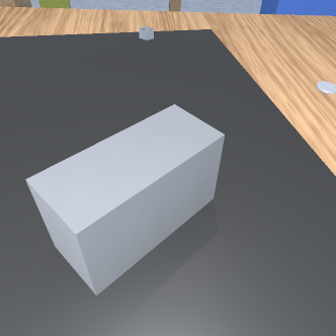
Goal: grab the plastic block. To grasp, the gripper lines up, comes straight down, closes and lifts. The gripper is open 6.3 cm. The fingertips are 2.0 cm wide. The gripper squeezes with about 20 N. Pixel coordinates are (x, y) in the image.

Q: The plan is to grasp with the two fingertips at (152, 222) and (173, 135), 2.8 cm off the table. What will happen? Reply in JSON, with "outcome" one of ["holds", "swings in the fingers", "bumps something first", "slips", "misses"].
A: {"outcome": "bumps something first"}
